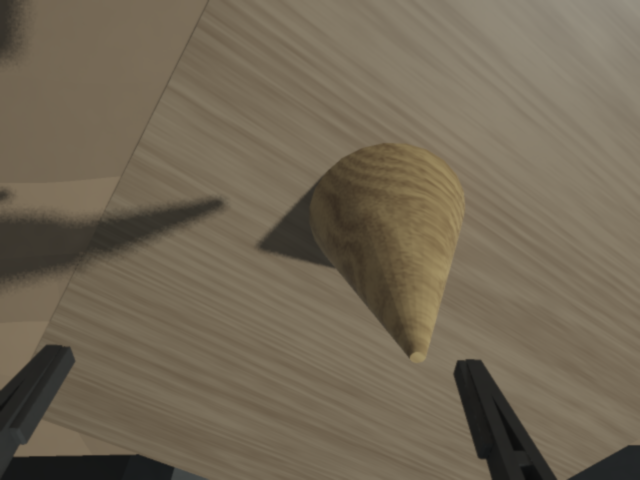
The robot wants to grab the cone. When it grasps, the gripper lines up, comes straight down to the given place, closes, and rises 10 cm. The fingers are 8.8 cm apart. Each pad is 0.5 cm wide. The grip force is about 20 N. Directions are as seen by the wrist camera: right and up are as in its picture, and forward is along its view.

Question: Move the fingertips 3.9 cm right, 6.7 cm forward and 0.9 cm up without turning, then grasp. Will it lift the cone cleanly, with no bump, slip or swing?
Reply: Yes

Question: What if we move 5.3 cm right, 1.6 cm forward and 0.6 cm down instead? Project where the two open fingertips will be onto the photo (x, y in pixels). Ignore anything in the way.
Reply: [305, 361] and [635, 373]

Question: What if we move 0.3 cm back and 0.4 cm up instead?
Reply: [66, 339] and [458, 352]

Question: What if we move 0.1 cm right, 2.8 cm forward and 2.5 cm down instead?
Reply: [130, 416] and [431, 426]

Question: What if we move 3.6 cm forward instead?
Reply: [136, 324] and [420, 334]
